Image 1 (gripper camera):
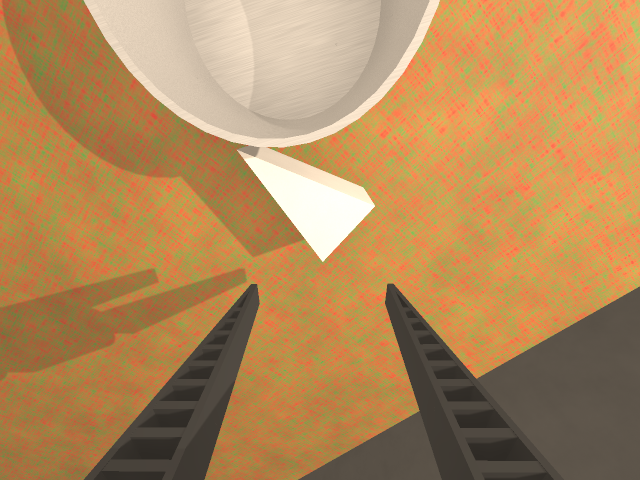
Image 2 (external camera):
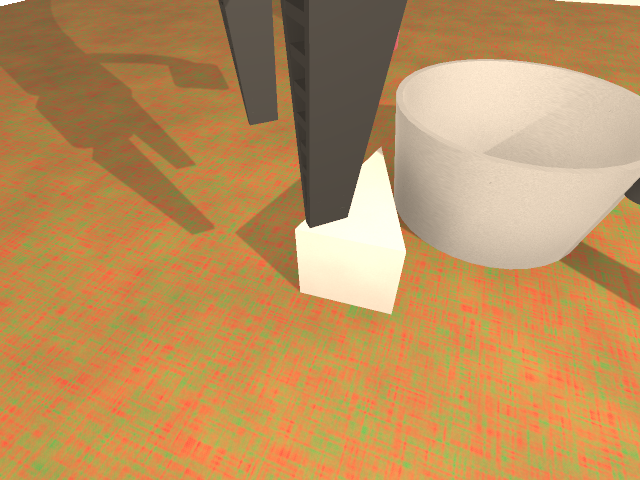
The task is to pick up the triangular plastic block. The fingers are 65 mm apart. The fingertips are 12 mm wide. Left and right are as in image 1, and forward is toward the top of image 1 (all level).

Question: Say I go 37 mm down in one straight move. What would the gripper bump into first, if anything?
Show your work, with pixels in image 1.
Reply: Path of the gripper's tip: (322, 293) to (322, 258)
Height above the table: 77 mm to 41 mm
Nothing is in the way.
Answer: Nothing
